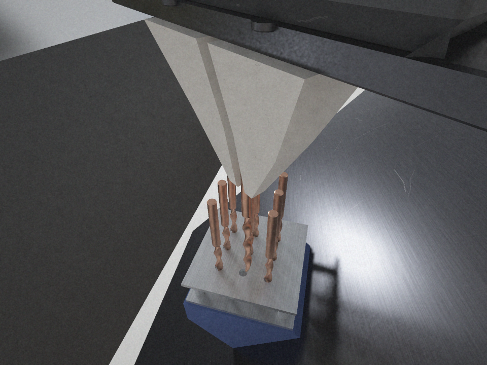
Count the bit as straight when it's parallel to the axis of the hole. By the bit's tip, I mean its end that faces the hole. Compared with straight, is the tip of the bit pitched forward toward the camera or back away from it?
The tip is pitched forward toward the camera.
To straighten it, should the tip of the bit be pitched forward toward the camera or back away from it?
The tip should be pitched back away from the camera.
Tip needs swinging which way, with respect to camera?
Away from the camera.
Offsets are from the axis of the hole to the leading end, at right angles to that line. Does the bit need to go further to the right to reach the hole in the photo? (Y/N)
N
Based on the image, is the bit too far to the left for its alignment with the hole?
No
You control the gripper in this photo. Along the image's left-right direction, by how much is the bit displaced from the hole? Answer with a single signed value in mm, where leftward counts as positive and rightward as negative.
-2.1 mm
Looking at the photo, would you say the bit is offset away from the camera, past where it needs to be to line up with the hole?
No
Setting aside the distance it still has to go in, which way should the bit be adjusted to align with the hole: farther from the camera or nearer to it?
Farther
